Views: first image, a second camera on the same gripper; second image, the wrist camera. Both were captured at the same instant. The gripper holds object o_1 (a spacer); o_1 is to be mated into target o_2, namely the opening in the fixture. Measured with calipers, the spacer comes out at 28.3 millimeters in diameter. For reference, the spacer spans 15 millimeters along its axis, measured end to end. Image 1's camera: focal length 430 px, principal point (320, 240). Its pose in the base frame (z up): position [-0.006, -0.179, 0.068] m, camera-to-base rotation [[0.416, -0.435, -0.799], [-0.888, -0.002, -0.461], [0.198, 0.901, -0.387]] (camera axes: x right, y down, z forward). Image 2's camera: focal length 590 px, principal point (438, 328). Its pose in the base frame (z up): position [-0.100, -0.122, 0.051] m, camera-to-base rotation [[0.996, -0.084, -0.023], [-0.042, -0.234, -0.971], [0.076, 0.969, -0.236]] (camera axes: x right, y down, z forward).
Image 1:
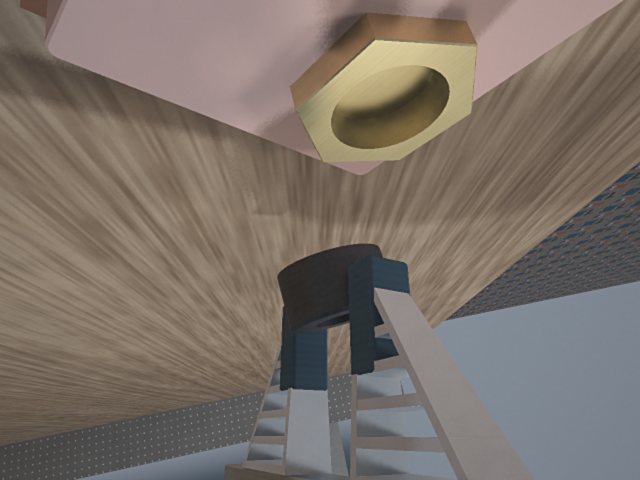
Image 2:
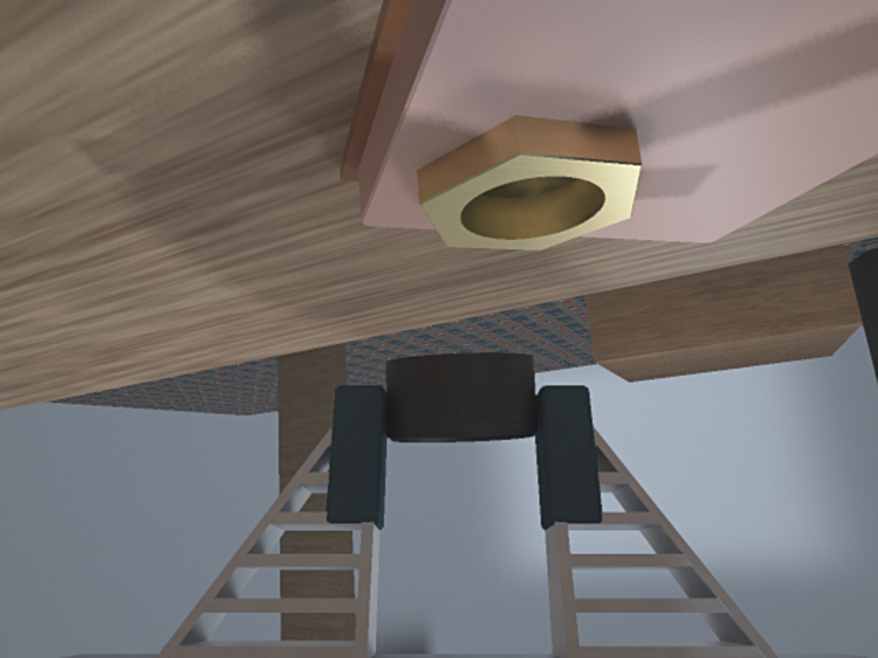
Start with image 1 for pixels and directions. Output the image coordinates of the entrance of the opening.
(389, 112)
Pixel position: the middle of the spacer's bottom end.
(328, 264)
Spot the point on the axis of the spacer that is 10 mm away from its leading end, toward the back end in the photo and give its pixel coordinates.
(339, 300)
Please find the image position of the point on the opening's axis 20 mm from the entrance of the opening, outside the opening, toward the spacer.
(409, 171)
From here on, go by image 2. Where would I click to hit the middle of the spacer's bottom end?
(459, 360)
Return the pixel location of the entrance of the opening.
(531, 211)
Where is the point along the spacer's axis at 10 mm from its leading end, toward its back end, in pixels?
(461, 412)
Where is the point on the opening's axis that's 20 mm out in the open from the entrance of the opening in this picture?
(541, 292)
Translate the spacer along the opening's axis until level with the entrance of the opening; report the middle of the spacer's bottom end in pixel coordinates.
(444, 182)
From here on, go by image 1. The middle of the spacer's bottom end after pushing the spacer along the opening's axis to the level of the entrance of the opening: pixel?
(303, 148)
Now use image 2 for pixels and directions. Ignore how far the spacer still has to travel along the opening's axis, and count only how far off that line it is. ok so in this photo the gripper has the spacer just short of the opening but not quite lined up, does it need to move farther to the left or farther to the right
farther to the right
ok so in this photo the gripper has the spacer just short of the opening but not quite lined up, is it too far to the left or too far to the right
too far to the left
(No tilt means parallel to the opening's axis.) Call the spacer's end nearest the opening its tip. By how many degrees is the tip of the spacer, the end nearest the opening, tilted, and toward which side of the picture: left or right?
3° to the right
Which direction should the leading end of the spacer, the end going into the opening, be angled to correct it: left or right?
left
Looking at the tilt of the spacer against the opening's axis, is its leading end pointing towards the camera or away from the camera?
towards
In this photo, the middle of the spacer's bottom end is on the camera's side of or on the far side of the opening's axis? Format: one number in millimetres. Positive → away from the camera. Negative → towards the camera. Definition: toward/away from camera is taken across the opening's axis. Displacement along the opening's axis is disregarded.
-20
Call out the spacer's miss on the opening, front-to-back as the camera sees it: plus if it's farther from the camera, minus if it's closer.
-20 mm
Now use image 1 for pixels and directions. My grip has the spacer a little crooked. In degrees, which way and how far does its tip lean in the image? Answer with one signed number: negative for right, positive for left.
3°
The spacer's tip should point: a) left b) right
b
